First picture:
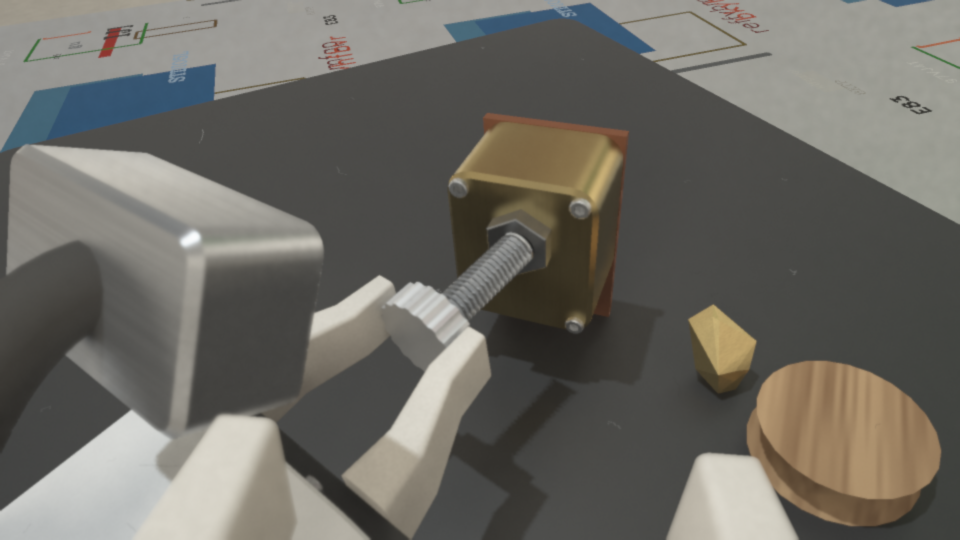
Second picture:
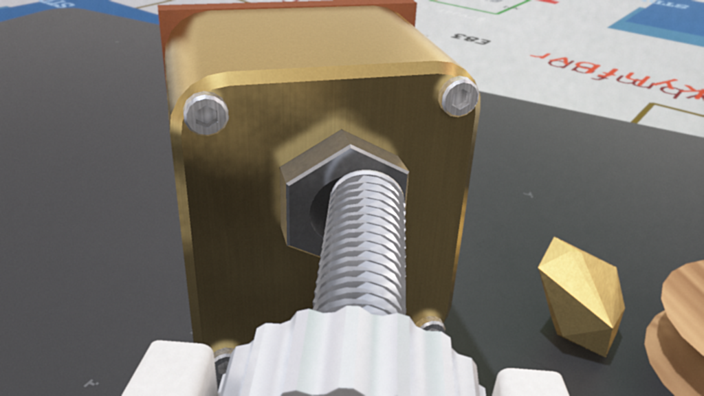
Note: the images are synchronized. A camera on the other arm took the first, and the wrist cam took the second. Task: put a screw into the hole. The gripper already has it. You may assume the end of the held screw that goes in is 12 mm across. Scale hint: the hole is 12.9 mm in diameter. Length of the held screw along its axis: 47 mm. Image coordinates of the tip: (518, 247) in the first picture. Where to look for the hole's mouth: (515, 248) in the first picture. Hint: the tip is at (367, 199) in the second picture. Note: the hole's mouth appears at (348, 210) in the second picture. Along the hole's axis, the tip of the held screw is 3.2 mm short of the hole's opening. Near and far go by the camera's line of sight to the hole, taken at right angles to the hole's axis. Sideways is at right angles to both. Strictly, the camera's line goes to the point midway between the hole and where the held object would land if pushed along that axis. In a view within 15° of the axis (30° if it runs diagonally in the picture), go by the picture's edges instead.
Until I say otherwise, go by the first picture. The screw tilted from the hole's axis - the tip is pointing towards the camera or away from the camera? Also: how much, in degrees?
13 degrees towards

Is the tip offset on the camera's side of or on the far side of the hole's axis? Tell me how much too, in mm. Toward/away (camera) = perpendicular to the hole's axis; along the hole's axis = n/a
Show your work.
The first picture: tip at (518, 247), hole at (515, 248)
The second picture: tip at (367, 199), hole at (348, 210)
Let g be the gap along the axis, d the offset away from the first picture's camera, and s the offset to the right in the first picture
s ≈ 0.5 mm
In the first picture it looks -0.9 mm out along the axis: 0.68 g + 0.74 d = -0.9
In the second picture it looks 3.4 mm across the axis (right is positive): -0.74 d + 0.67 s = 3.4
Solving: g = 3.2 mm, d = -4.1 mm
Final answer: 4.1 mm to the camera's side

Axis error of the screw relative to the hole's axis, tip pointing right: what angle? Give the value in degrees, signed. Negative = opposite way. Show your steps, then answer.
Tip at (518, 247)
30 mm back along its center line: (457, 305)
If it were straight, that would be at (484, 308)
The difference has a component of 25.8 px left
At about 3.43 px/mm, that's 25.8 / 3.43 = 7.5 mm
Its rear end leans asin(7.5 / 30) = 14° that way, so its tip points right
Final answer: 14
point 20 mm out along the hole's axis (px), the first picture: (494, 287)
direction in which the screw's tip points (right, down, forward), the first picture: [0.63, -0.60, 0.49]
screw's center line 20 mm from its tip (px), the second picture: (360, 288)
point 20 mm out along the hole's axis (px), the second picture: (385, 284)
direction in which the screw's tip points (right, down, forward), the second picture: [0.06, -0.58, 0.81]
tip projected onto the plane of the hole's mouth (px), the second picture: (361, 189)
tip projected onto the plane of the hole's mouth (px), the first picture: (521, 241)

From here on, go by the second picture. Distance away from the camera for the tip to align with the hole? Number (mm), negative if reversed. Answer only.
2.3

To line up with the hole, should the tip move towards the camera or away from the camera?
away
